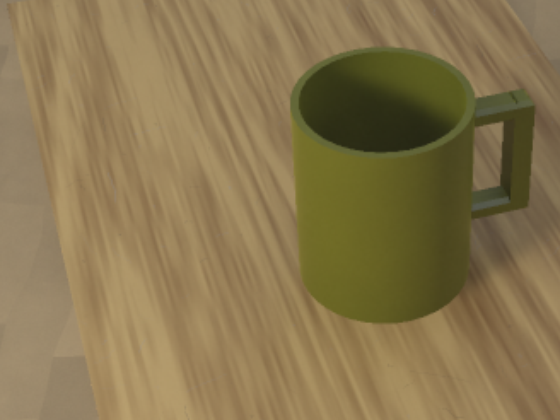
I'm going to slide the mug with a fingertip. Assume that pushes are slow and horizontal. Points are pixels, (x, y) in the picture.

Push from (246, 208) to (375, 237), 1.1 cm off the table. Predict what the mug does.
It slides along with almost no turn.
